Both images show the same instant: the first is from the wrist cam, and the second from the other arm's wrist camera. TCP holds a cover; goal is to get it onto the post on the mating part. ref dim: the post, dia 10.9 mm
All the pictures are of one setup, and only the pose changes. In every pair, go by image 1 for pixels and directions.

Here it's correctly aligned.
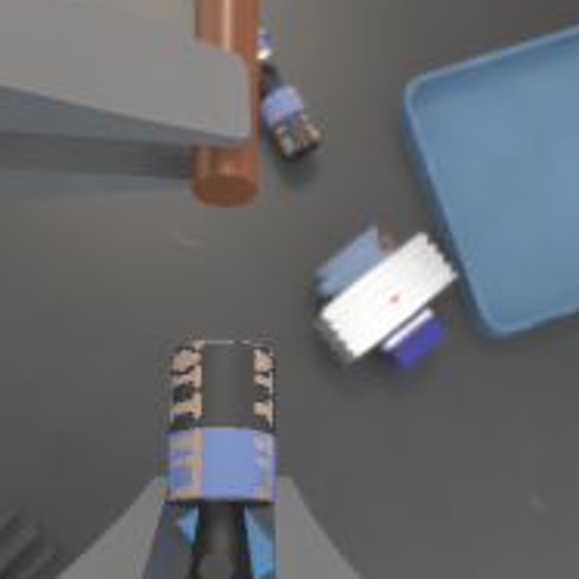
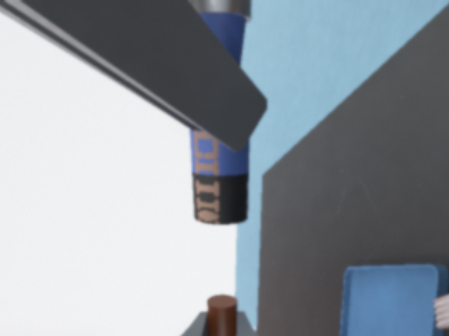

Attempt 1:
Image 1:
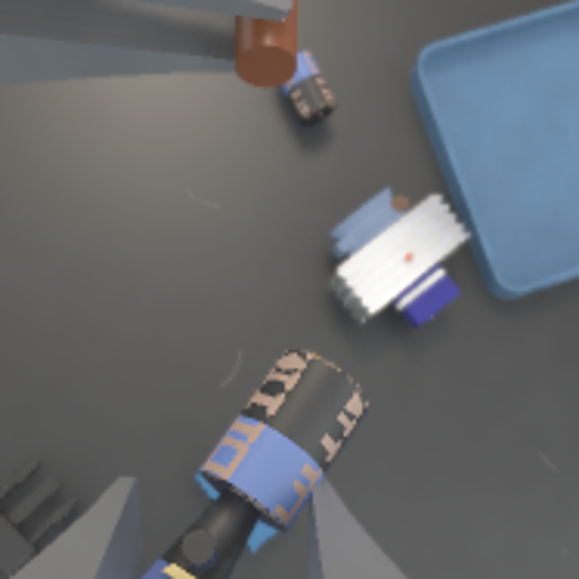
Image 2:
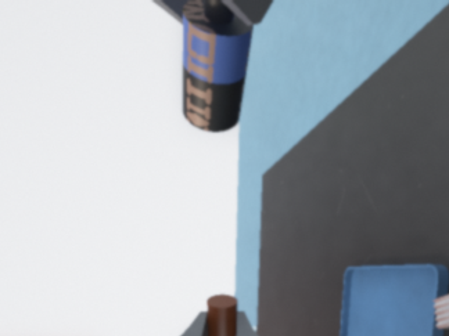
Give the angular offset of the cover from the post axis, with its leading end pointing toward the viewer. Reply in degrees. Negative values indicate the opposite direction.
-5
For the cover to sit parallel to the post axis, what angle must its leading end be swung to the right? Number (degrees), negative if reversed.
-34
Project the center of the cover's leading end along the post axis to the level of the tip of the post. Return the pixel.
(323, 68)
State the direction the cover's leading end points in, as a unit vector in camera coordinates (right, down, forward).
[0.56, -0.81, 0.16]
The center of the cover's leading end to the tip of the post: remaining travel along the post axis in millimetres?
56.6 mm
